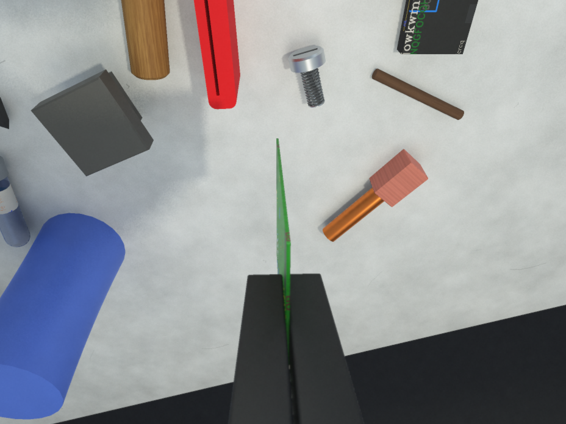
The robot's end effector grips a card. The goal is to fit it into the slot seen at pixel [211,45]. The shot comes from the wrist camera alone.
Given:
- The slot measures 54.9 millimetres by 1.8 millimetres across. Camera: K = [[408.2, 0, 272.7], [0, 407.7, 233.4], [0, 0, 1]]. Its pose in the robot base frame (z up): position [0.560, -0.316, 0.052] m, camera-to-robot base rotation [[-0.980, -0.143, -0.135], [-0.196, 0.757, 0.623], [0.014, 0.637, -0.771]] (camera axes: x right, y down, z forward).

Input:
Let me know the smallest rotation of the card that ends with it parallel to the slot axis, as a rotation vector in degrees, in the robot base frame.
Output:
[-12, -2, 0]
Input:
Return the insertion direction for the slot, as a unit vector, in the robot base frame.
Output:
[0.00, 0.00, -1.00]
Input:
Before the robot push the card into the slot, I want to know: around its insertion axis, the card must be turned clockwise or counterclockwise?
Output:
Counterclockwise
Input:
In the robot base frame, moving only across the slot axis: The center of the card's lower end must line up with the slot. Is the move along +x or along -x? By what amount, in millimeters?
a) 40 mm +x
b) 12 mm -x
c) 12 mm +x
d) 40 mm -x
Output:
a
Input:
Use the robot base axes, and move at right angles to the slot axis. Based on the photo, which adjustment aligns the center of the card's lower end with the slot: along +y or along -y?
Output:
-y
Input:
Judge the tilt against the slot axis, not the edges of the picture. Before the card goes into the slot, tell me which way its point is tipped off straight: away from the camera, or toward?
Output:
Away
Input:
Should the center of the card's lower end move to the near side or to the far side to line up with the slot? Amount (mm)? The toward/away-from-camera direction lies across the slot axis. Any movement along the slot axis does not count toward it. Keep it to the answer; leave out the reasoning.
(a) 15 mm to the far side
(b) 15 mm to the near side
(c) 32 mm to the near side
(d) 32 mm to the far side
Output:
c
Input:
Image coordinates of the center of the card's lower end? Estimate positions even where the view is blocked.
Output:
[277, 201]
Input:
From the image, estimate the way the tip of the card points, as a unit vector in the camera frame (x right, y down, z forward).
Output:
[-0.02, -0.46, 0.89]
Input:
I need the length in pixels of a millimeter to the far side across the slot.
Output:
2.0
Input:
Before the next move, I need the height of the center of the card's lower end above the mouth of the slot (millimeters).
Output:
91 mm
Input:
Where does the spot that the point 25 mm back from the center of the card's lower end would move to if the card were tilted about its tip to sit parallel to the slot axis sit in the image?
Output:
[278, 239]
